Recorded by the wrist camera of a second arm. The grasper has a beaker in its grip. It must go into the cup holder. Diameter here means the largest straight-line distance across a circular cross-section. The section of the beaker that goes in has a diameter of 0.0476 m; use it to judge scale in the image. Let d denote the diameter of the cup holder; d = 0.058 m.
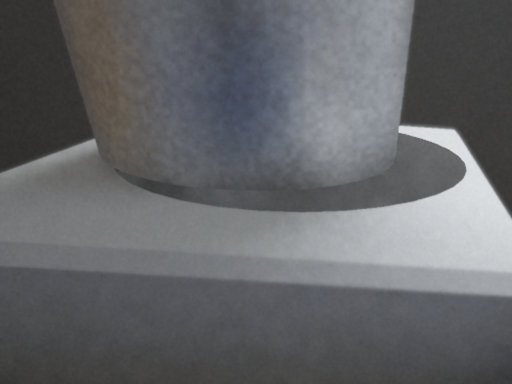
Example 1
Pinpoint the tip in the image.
(259, 146)

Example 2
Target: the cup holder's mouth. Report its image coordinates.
(302, 152)

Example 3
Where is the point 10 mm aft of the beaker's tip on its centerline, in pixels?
(255, 83)

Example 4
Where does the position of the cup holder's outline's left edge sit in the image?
(120, 149)

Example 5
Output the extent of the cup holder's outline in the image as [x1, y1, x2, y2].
[114, 120, 466, 212]

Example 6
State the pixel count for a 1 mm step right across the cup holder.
5.8

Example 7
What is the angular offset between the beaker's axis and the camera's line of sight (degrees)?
76.8

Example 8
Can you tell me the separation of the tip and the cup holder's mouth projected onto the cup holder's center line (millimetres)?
0.6

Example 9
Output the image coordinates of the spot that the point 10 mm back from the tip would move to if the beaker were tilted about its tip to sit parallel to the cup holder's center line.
(253, 83)

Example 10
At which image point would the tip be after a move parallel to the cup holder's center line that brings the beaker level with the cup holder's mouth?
(259, 149)

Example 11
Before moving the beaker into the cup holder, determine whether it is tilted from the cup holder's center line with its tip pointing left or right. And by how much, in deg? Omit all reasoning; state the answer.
1.0° left

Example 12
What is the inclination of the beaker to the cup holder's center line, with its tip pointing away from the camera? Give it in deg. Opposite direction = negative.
0.0

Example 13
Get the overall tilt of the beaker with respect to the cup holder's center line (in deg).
1.0
